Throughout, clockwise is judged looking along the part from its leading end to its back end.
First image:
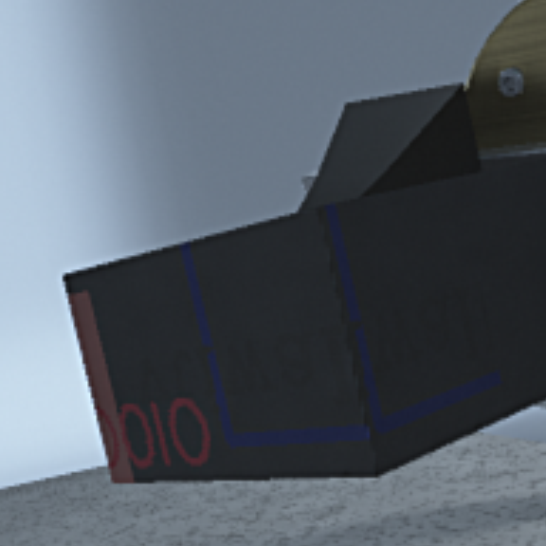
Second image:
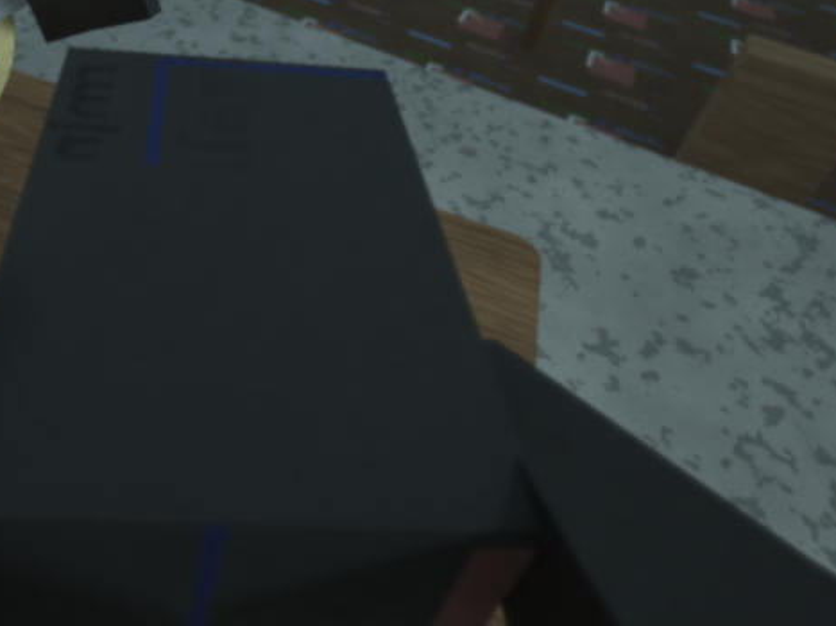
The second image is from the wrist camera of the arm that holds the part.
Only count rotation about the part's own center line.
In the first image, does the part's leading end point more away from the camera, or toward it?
toward
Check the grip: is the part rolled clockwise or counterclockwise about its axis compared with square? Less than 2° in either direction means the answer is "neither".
counterclockwise
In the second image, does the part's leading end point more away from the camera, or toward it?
away
